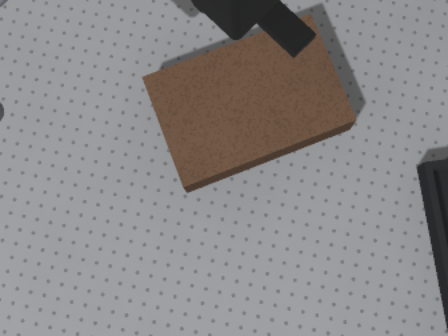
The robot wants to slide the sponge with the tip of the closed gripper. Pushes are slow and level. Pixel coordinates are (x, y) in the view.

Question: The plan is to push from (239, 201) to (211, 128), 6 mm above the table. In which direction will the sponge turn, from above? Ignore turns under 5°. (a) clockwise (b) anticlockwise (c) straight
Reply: a
